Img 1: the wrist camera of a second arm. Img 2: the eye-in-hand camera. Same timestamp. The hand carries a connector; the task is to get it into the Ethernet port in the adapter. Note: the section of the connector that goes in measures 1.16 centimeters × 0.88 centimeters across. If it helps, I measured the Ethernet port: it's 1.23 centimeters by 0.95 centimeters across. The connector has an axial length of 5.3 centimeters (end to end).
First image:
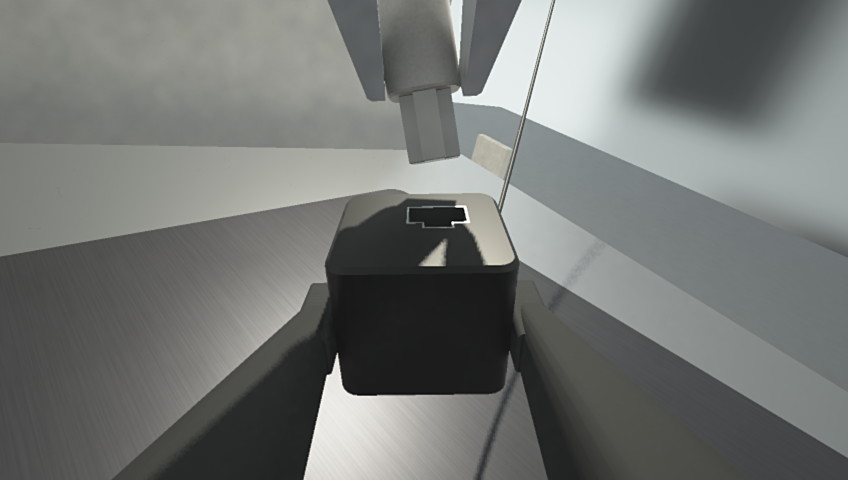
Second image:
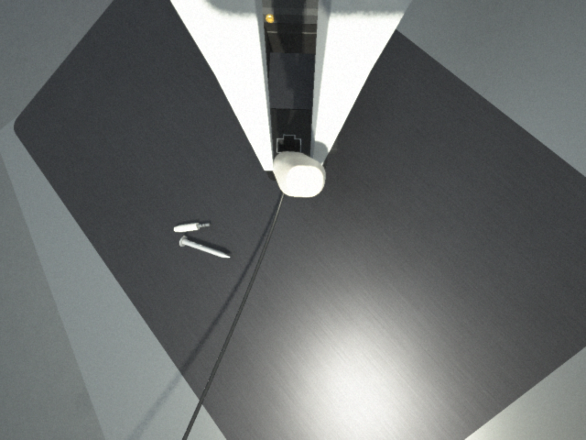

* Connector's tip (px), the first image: [435, 160]
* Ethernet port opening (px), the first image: [437, 214]
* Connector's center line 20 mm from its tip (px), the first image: [421, 71]
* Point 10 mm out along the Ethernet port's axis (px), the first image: [437, 170]
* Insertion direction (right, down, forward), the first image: [0.02, 0.88, 0.48]
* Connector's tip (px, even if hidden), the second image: [287, 162]
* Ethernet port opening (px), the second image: [288, 145]
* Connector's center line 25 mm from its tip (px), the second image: [294, 169]
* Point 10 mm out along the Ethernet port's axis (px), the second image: [288, 139]
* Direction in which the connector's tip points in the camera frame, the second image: [-0.12, -0.30, 0.94]
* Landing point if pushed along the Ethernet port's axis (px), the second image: [288, 167]
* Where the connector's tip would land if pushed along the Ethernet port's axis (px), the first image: [435, 193]
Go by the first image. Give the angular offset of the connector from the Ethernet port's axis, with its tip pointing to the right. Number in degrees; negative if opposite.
+9
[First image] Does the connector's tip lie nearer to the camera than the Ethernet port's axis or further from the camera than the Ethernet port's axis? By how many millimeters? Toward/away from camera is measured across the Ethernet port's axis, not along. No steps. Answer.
11.7 mm further
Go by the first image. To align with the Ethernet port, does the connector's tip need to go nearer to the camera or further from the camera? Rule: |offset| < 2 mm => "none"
Nearer
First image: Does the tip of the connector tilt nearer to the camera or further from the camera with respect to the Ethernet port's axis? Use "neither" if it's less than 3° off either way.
Nearer
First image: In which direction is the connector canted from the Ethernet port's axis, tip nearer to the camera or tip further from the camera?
Nearer
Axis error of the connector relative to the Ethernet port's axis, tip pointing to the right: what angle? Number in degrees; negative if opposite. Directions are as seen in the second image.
-6
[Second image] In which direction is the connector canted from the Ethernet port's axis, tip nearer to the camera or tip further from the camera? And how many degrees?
23° further
